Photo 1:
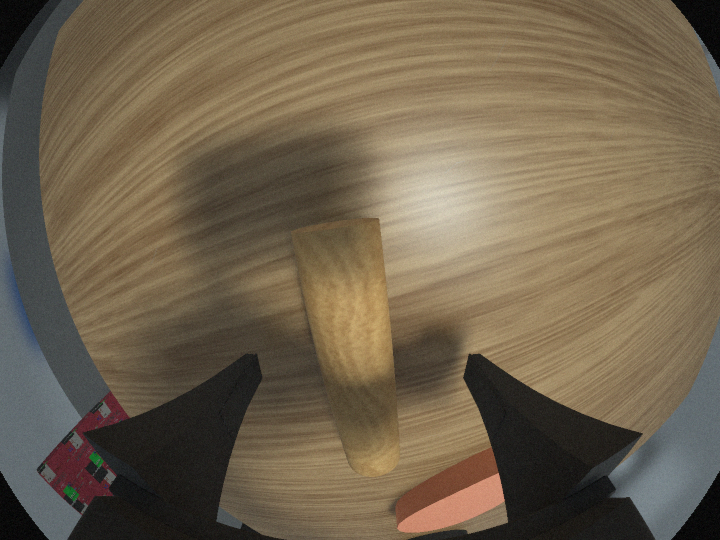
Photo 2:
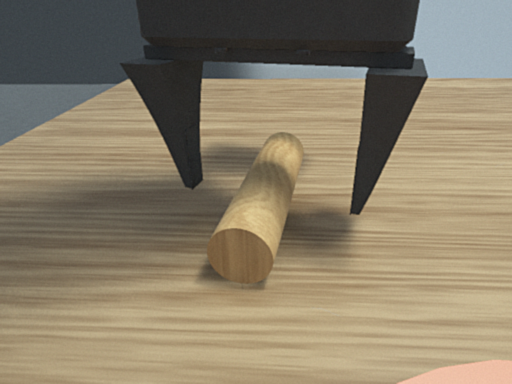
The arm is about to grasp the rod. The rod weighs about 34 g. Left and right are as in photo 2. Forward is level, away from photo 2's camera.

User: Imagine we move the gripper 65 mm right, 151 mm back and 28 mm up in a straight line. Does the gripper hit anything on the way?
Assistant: Yes
